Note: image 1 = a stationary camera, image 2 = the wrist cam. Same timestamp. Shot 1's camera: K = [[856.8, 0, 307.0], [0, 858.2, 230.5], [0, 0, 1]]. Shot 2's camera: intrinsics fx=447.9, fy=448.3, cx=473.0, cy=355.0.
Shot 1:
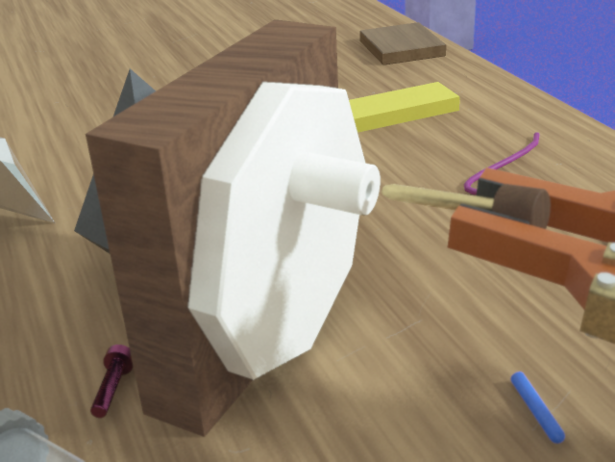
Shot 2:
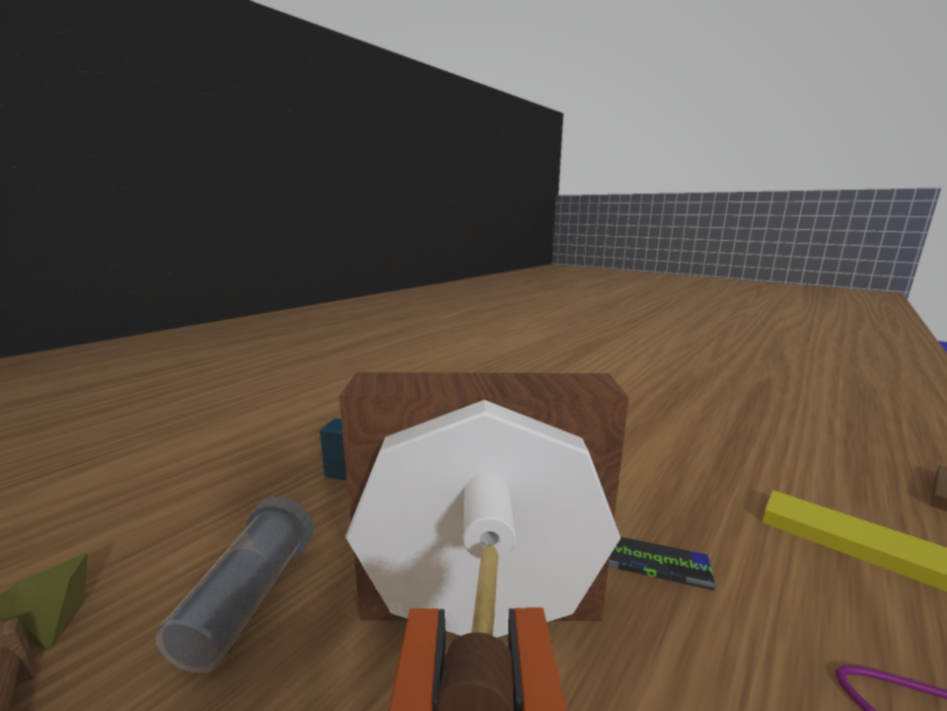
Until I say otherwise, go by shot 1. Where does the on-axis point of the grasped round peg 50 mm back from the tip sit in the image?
[533, 213]

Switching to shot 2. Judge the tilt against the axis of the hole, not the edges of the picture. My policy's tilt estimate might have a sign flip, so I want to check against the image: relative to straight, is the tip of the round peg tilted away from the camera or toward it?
The tip is tilted away from the camera.

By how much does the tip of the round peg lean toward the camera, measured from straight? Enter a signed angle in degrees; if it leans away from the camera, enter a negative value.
-7°

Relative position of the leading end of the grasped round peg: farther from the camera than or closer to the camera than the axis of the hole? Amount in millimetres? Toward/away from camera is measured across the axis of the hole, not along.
Closer, 1.1 mm

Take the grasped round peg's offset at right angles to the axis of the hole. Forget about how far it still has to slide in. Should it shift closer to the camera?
No

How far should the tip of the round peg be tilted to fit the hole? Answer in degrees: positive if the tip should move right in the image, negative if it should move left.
-5°

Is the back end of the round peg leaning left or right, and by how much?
Left, 5°

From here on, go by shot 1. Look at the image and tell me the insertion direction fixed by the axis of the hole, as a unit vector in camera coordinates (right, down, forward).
[-0.88, -0.21, 0.43]

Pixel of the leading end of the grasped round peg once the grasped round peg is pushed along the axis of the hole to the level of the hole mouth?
[370, 187]

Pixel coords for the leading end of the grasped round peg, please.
[384, 190]

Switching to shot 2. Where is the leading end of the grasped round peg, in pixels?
[490, 548]

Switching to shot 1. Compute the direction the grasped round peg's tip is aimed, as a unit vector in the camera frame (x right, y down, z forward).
[-0.82, -0.16, 0.55]

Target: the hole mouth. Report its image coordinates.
[370, 190]

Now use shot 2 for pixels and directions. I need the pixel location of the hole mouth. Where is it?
[489, 540]

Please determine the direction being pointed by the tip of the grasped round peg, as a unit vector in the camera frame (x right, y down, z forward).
[0.10, -0.20, 0.98]

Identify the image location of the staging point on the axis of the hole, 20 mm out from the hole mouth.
[492, 590]

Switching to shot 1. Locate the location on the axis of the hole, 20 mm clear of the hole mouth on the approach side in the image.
[427, 202]

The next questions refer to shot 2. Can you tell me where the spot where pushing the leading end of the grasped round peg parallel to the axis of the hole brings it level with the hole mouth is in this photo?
[489, 537]

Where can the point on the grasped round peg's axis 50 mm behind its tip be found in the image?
[475, 702]
